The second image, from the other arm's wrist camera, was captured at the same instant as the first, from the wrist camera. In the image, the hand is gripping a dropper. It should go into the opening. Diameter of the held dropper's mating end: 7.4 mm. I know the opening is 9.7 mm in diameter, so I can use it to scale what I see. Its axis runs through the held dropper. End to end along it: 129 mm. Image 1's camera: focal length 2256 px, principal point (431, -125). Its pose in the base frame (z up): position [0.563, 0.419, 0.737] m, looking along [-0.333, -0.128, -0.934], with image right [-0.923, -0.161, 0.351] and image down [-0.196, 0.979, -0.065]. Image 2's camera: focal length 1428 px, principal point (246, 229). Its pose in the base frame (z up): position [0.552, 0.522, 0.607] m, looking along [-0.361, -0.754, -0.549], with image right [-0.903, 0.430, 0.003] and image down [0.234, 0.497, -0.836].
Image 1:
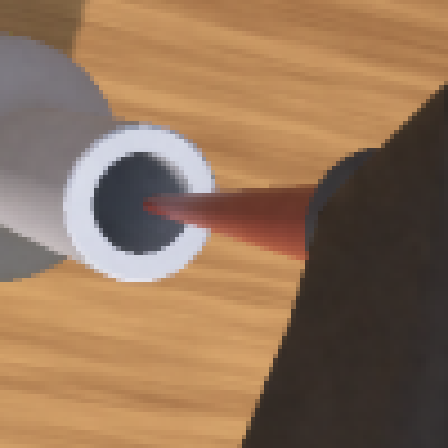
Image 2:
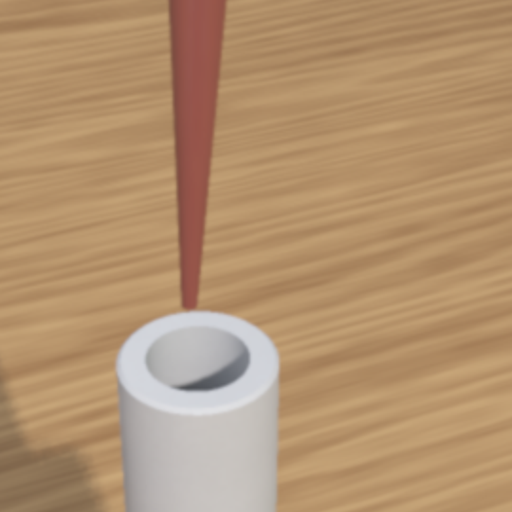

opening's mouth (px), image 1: (142, 203)
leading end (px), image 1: (151, 204)
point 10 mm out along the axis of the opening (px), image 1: (167, 211)
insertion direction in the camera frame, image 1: [-0.35, 0.06, 0.93]
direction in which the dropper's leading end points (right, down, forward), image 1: [-0.42, 0.10, 0.90]
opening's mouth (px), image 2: (197, 358)
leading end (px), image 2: (189, 305)
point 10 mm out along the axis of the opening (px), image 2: (196, 268)
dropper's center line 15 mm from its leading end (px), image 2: (193, 155)
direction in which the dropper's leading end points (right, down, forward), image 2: [-0.04, 0.87, 0.49]
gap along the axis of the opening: 6.0 mm
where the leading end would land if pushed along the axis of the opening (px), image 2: (190, 358)
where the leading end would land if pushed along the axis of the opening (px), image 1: (136, 199)
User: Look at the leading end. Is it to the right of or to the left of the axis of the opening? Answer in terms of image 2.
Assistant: left
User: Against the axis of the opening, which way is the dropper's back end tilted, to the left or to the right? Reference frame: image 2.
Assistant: right
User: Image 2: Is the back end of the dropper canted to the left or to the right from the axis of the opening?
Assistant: right
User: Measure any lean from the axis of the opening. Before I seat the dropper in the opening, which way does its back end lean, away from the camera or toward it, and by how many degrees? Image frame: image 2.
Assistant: Away from the camera, by 4 degrees.
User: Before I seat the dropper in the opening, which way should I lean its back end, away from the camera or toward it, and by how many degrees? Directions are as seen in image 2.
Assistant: Toward the camera, by 4 degrees.
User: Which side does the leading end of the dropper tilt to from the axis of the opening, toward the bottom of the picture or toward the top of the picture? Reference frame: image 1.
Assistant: down
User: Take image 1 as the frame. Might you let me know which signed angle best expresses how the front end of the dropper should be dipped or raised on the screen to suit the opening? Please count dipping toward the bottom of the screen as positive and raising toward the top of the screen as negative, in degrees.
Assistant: -2°
